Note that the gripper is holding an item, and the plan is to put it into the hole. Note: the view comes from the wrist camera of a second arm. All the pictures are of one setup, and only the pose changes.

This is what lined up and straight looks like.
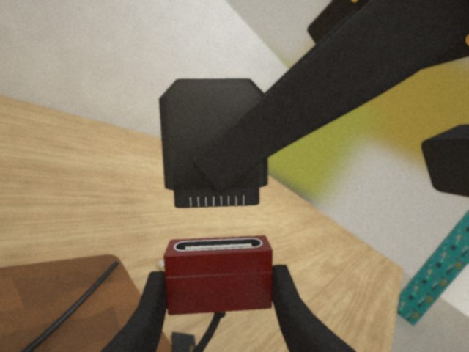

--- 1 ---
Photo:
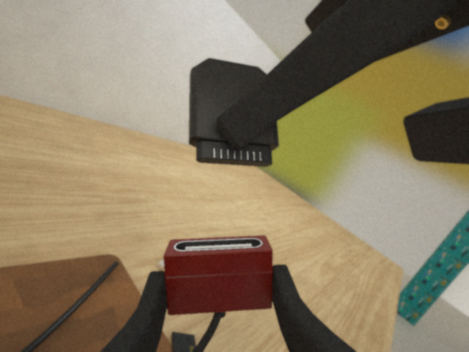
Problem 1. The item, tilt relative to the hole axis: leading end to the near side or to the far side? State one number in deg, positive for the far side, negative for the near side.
-25

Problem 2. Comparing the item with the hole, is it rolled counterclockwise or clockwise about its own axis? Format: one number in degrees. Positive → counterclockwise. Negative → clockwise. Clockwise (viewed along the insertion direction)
14

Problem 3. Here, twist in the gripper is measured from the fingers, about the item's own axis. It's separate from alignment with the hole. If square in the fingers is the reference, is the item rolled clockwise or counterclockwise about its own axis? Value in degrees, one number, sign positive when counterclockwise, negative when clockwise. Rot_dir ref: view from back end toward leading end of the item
12

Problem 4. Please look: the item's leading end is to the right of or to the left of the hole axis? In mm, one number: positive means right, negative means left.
7.2

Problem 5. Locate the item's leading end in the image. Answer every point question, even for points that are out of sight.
[235, 162]

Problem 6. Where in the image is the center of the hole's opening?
[218, 244]

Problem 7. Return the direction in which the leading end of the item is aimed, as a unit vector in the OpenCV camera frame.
[0.03, 0.97, -0.25]

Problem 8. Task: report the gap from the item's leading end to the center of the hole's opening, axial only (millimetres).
29.6 mm

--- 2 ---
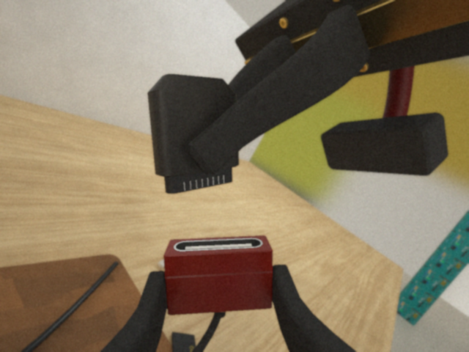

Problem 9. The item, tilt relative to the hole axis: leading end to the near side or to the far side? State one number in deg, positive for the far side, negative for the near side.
0

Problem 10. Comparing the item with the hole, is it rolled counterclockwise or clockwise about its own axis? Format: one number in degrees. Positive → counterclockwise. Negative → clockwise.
34

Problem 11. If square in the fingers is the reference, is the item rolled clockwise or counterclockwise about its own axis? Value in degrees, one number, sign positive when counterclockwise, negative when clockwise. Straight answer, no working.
10

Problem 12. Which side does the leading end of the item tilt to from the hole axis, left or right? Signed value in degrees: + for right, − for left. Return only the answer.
1

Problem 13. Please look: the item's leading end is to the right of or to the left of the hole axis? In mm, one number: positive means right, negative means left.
-6.0

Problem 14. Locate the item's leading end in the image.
[201, 186]

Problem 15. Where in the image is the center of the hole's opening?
[218, 244]

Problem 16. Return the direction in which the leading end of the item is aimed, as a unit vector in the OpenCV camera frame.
[0.04, 0.98, 0.18]

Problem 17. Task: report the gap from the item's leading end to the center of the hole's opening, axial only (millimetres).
19.1 mm

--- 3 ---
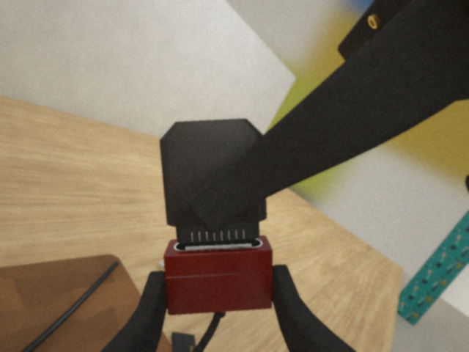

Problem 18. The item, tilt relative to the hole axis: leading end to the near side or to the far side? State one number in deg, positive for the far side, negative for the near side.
-2

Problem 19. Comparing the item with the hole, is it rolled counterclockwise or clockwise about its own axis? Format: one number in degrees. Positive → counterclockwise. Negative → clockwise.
-2

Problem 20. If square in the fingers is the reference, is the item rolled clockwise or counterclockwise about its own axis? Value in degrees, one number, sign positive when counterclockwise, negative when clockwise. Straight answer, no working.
11

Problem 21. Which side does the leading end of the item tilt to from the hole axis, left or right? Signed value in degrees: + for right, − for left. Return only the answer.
2

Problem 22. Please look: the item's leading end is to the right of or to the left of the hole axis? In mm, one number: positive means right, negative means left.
0.0

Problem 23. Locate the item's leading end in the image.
[218, 238]

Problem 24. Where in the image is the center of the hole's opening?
[218, 244]

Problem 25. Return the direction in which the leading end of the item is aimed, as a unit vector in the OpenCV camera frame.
[0.05, 0.99, 0.14]

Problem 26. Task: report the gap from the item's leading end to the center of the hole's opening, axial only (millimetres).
2.4 mm

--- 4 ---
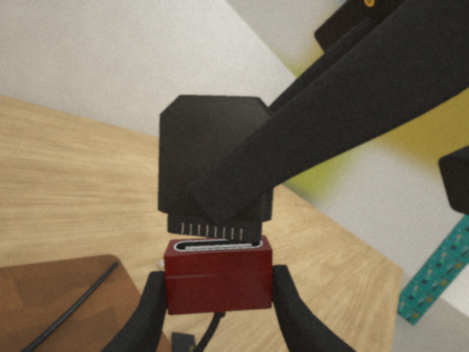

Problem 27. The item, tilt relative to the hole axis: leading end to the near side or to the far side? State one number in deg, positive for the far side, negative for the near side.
-4

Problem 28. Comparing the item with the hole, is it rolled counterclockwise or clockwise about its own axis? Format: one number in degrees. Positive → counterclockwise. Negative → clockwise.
-13

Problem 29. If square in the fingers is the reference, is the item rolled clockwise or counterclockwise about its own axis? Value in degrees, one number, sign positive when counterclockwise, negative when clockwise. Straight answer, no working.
-13

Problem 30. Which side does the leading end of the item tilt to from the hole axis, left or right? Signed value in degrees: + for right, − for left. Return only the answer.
-4

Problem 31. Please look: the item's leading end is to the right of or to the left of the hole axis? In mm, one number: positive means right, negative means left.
-1.7

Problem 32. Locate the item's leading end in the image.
[213, 235]

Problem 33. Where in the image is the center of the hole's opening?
[218, 244]

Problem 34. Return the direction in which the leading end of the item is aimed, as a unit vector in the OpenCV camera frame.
[-0.05, 0.99, 0.12]

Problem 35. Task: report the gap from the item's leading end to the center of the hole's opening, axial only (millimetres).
9.2 mm

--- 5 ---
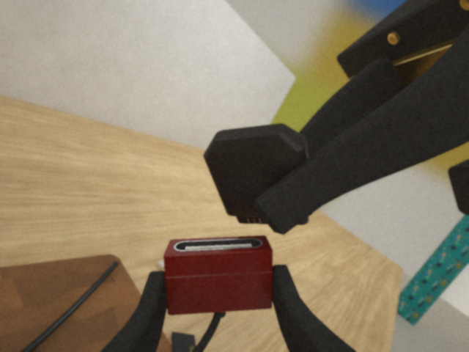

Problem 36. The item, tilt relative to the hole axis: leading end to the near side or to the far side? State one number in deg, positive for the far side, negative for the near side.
27

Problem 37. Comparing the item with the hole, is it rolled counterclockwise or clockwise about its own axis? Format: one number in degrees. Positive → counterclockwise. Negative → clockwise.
-23

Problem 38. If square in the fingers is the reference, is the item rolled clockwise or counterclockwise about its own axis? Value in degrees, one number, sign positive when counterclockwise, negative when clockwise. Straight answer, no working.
-27

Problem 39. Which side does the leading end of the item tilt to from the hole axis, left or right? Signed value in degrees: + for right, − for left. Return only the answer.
13

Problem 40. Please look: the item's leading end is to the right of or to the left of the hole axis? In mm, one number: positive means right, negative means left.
21.5

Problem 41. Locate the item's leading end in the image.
[271, 219]

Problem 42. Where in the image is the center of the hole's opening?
[218, 244]

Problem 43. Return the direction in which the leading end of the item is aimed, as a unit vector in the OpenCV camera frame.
[0.27, 0.77, 0.59]

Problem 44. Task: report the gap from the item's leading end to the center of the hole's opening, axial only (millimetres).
4.1 mm
